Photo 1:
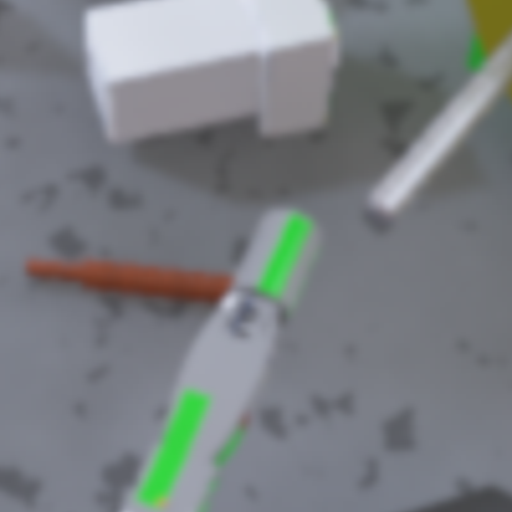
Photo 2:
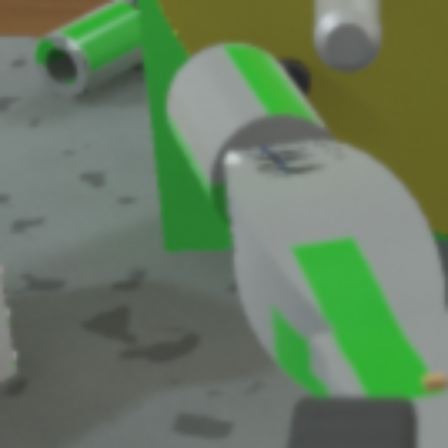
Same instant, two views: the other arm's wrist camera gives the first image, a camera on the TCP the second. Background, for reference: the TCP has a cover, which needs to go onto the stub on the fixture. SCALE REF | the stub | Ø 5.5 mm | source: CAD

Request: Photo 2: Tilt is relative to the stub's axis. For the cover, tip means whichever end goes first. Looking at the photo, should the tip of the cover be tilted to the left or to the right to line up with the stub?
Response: To the right.
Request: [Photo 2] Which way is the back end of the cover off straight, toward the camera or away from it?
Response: Toward the camera, by 3°.
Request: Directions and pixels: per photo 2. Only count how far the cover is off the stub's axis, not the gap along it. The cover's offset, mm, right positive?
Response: -9 mm
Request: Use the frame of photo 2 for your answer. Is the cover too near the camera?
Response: No
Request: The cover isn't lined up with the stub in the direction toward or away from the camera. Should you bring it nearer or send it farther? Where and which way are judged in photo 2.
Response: Nearer
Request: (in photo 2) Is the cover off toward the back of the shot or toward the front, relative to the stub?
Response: Toward the back
